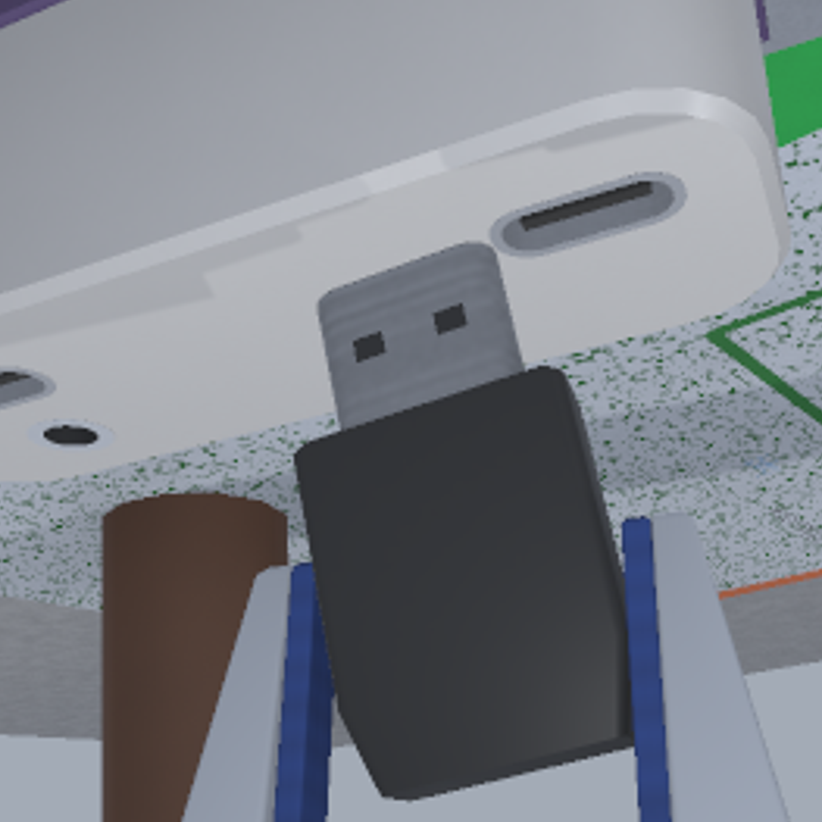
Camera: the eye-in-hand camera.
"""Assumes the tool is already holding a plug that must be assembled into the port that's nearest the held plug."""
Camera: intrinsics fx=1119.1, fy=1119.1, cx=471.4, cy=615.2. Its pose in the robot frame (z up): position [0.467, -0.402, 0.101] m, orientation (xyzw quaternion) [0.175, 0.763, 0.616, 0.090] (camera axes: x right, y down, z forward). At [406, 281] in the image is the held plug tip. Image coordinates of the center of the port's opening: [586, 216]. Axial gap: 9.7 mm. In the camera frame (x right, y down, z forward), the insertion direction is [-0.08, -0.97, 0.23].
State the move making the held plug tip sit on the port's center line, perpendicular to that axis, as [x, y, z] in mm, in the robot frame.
[-10.8, 13.7, 0.0]

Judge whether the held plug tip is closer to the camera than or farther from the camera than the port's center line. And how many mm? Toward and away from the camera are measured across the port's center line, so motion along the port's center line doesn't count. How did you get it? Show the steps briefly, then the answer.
Tip at [406, 281], port at [586, 216]
Gap along the axis ≈ 9.7 mm
Pushed straight in, it lands at [397, 165]
Its miss has a component of 72.0 px closer to the camera
Scale that way ≈ 7.42 px/mm
Offset = 72.0 / 7.42 = 9.7 mm
Answer: closer, 9.7 mm

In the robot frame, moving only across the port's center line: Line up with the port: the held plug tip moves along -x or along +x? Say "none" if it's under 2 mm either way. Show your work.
Move right ≈ 14.5 mm, along [-0.95, 0.31, 0.00]
Move farther from the camera ≈ 9.7 mm, along [0.31, 0.95, 0.00]
x: 14.5 × -0.95 + 9.7 × 0.31 = -10.8 mm
Answer: -x

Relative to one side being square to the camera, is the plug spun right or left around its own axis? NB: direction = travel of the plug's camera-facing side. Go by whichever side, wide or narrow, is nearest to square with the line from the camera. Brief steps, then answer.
Across its tip, its midline runs from [320, 311] to [494, 249]
Square to the camera, that would run from [314, 301] to [498, 261]
So it's rolled about 13° left
Answer: left

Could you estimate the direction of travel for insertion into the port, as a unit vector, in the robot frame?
[0.00, 0.00, -1.00]

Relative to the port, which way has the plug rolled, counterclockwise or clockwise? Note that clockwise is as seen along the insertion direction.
clockwise

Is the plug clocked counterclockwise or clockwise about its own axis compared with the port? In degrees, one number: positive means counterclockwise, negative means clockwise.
-6

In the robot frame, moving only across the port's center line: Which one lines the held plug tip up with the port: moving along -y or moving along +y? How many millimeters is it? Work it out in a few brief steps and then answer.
Move right ≈ 14.5 mm, along [-0.95, 0.31, 0.00]
Move farther from the camera ≈ 9.7 mm, along [0.31, 0.95, 0.00]
y: 14.5 × 0.31 + 9.7 × 0.95 = 13.7 mm
Answer: +y, 13.7 mm

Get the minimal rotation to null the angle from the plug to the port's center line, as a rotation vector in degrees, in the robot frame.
[0, 8, 0]

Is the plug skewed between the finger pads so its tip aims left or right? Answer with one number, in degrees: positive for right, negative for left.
-9

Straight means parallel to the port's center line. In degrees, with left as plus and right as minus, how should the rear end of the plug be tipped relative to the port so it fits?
+7°
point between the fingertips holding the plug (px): [471, 552]
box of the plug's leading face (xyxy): [317, 239, 496, 320]
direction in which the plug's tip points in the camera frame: [-0.20, -0.94, 0.26]
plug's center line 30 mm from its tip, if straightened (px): [434, 682]
